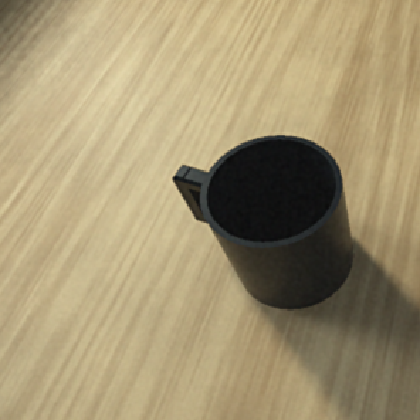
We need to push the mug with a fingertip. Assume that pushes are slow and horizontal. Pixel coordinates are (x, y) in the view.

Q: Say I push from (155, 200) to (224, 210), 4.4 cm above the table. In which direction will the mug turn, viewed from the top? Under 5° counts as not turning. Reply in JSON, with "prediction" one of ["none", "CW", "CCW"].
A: {"prediction": "none"}

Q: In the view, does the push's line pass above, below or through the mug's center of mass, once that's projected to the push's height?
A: Through it

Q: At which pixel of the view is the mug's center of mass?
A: (278, 228)

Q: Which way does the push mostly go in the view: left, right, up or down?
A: right
